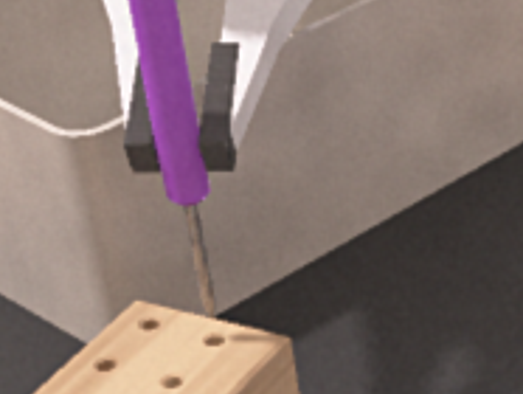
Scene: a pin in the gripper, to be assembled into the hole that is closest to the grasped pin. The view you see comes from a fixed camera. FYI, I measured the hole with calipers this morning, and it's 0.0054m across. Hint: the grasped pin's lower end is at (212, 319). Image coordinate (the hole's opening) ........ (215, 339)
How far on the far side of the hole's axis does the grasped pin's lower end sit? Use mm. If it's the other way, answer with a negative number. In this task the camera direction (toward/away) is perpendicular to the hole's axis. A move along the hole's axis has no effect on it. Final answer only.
0.9
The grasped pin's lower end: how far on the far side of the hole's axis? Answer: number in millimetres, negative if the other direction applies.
0.9
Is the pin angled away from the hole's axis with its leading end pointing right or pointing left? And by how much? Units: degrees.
0°
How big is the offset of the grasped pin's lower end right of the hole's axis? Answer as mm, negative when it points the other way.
0.3
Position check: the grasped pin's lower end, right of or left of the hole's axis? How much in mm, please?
0.3 mm right
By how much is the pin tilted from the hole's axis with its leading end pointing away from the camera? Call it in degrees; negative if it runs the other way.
0
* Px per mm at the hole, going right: 3.9
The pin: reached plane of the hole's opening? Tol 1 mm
No
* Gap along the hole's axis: 5.6 mm
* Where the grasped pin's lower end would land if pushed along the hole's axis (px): (215, 337)
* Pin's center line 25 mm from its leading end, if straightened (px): (196, 235)
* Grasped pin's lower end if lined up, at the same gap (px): (211, 321)
